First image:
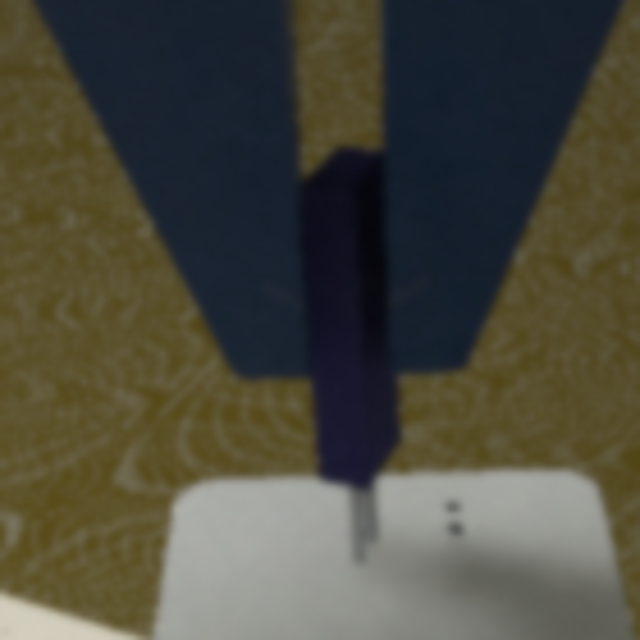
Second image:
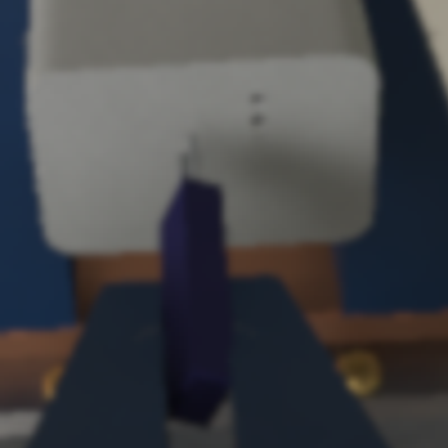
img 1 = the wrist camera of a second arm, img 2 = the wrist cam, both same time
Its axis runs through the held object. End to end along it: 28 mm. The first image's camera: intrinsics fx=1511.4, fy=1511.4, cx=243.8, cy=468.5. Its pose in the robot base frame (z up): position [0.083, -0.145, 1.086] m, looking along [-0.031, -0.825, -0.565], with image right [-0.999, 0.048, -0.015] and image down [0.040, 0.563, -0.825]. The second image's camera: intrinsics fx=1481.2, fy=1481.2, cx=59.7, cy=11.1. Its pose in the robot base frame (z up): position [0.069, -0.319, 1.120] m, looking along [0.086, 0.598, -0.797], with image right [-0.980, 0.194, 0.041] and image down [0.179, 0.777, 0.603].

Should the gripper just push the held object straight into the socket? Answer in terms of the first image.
Not yet. Turn the held object 21.8 deg anticlockwise, as seen from its back end. Shift the held object 6.3 mm to the right and 3.9 mm further from the camera. Then guide it straight in.

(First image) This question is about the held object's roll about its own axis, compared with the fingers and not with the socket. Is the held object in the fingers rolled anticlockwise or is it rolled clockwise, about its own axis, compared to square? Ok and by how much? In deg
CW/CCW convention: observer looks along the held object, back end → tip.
Hard to tell from this view: probably between 40.0 deg clockwise and 5.0 deg clockwise. A closer look or another angle would help.

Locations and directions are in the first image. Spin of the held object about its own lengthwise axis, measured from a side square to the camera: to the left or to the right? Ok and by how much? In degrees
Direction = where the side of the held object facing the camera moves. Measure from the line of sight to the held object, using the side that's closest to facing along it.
Unclear from this view: probably between 52.0 deg left and 16.0 deg left. A closer look or another angle would help.
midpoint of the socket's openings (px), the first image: (456,517)
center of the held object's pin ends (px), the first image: (365,549)
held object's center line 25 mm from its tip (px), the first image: (347,215)
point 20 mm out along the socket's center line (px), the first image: (456,261)
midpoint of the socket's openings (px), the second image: (258,110)
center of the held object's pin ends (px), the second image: (187,146)
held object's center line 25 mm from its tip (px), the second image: (198,368)
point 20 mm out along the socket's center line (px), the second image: (281,281)
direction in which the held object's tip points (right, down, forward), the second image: [0.03, -0.60, 0.80]
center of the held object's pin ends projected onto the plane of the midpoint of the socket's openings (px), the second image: (187,145)
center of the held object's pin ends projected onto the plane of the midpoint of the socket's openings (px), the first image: (365,551)
